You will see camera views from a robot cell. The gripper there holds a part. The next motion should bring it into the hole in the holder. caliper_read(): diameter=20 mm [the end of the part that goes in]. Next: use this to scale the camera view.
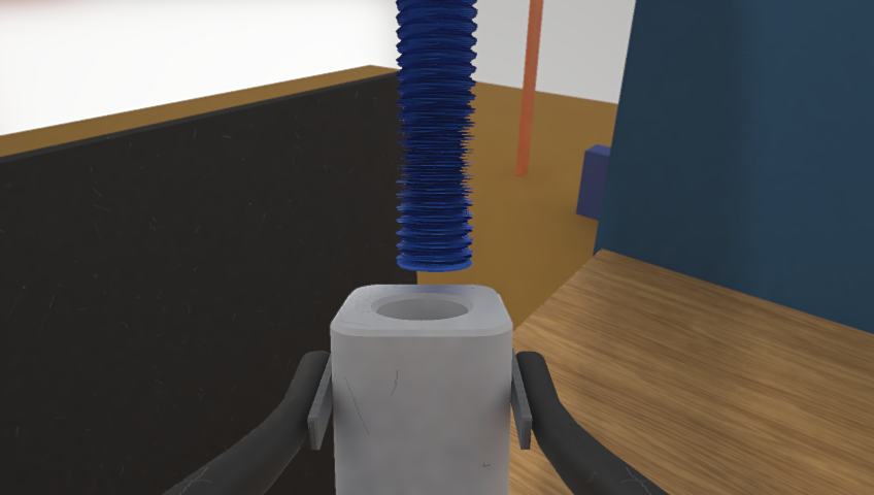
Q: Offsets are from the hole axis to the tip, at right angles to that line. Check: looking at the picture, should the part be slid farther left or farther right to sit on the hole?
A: Farther left
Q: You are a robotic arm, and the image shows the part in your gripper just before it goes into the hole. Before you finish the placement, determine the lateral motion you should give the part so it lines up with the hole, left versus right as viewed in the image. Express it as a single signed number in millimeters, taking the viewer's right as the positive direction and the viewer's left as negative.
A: -2.9 mm
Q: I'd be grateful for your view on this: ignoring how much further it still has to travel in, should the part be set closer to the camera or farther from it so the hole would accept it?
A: closer
